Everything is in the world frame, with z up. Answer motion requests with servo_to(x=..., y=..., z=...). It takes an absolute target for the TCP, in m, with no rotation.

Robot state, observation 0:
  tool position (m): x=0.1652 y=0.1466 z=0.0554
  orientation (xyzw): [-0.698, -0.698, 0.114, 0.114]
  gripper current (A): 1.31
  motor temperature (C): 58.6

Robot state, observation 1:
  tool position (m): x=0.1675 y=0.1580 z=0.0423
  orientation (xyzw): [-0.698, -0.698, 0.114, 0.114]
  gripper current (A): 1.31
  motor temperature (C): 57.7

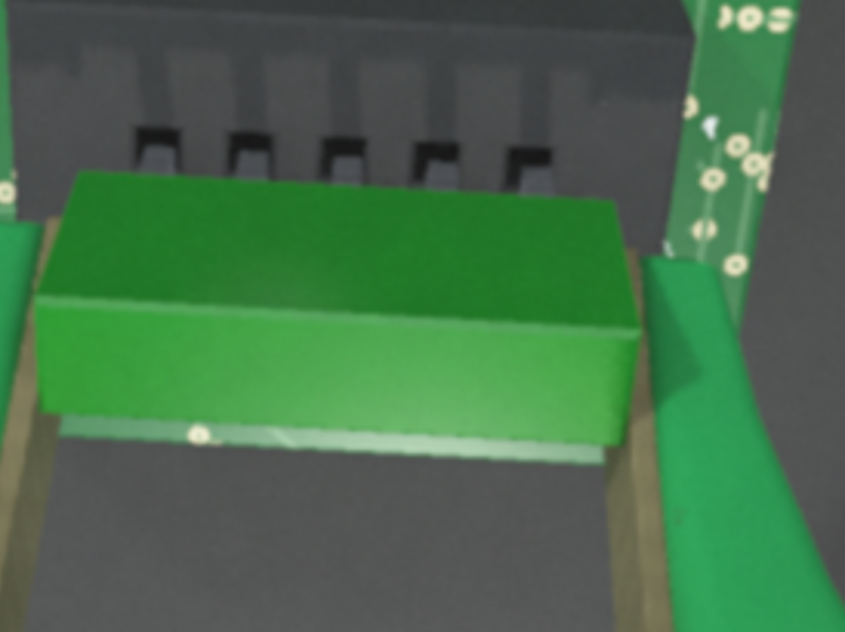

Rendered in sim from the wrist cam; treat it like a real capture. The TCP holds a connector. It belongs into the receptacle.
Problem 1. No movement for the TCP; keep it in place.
servo_to(x=0.1675, y=0.1580, z=0.0423)
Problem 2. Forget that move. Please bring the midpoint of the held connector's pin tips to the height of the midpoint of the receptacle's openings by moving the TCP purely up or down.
servo_to(x=0.1675, y=0.1580, z=0.0411)
